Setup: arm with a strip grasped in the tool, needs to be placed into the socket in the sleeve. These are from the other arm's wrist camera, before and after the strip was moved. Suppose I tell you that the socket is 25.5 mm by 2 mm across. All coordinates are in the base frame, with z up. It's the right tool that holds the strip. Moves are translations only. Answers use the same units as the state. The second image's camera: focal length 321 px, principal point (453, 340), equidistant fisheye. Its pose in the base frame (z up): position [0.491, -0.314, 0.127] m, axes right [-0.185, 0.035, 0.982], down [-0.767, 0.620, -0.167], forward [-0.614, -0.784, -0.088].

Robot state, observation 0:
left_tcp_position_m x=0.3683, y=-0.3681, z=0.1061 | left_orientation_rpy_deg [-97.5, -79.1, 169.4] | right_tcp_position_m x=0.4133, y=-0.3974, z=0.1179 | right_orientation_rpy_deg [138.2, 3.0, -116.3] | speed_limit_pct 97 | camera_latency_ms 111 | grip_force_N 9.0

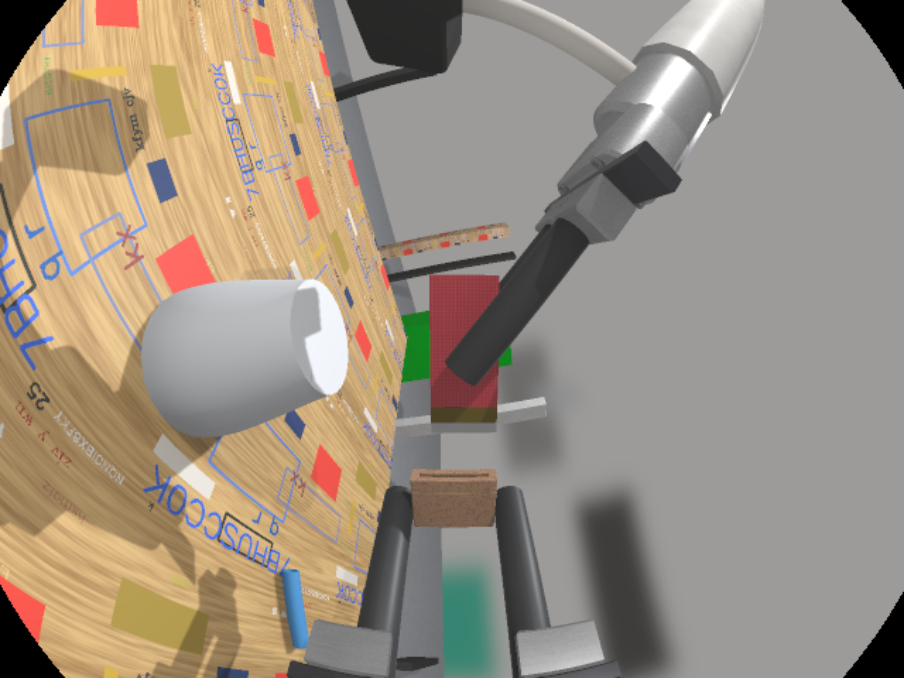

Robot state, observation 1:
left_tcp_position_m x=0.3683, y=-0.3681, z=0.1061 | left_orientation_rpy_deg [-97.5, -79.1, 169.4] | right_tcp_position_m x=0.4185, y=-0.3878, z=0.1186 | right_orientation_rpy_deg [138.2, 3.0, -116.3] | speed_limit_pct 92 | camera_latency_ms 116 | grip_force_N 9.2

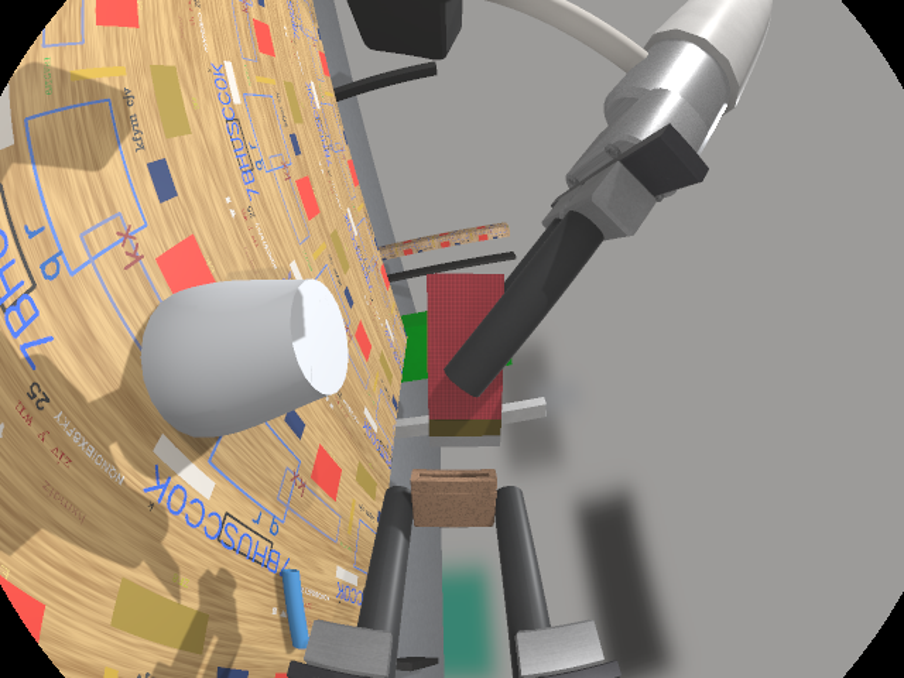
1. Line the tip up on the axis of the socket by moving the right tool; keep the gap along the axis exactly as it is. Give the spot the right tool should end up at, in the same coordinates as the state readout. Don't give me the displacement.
x=0.4174, y=-0.3911, z=0.1147
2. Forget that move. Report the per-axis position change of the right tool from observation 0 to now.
x=0.0052, y=0.0096, z=0.0007
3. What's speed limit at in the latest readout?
92%
